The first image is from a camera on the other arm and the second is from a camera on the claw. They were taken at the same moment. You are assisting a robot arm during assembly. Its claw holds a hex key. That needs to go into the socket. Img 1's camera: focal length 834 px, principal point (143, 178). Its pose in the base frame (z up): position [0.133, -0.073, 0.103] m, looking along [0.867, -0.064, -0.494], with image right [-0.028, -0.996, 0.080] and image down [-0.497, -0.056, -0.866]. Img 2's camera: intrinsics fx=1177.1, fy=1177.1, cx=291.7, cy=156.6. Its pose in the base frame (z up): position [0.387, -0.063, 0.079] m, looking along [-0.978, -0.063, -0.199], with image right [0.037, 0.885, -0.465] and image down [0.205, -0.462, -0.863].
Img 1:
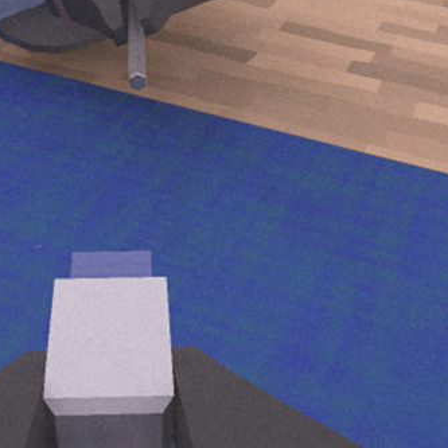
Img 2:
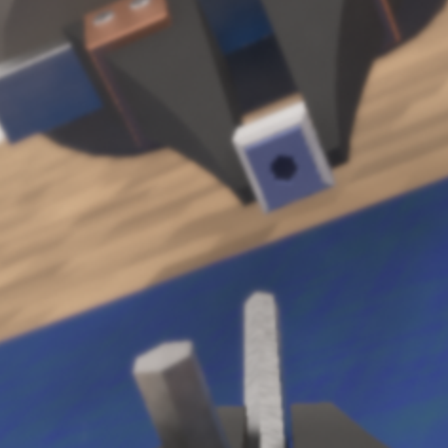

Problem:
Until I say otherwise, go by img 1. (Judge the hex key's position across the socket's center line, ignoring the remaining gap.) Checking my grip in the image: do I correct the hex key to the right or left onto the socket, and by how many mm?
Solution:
Left, 3.9 mm
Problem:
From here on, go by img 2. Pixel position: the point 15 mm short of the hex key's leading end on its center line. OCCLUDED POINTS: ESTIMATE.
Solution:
(264, 366)
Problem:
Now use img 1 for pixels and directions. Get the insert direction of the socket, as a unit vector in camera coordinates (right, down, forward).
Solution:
[0.02, 0.56, -0.83]
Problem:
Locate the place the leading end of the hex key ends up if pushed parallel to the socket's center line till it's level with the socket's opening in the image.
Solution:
(145, 308)
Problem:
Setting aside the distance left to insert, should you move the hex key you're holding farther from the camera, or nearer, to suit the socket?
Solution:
Nearer
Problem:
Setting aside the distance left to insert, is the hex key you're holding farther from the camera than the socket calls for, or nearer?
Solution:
Farther
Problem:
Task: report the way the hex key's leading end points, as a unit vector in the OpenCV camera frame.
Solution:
[0.02, 0.47, -0.88]
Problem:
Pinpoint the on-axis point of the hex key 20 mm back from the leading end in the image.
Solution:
(136, 45)
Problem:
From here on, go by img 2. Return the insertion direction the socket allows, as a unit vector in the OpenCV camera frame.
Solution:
[0.00, -0.14, 0.99]
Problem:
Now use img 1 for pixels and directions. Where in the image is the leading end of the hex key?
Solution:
(137, 82)
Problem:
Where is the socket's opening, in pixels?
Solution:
(112, 283)
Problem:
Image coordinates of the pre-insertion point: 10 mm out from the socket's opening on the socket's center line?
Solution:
(113, 231)
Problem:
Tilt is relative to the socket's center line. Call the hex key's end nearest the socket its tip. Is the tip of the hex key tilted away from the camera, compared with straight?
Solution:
No
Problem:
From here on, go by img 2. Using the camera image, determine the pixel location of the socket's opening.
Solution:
(284, 169)
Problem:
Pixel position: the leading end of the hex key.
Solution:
(261, 306)
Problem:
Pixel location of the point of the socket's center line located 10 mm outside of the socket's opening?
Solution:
(283, 179)
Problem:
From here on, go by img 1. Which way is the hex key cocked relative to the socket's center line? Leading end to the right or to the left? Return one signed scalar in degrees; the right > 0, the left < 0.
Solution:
-0.2
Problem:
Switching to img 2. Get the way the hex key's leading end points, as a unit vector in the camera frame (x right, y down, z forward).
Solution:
[-0.04, -0.24, 0.97]
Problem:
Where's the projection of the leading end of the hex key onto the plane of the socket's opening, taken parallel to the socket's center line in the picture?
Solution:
(271, 204)
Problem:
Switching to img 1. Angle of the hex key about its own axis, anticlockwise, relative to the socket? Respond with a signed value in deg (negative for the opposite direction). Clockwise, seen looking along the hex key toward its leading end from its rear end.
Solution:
-4.5
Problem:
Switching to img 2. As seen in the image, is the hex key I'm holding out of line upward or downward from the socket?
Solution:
downward
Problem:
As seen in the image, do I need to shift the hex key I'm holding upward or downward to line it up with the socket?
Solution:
upward
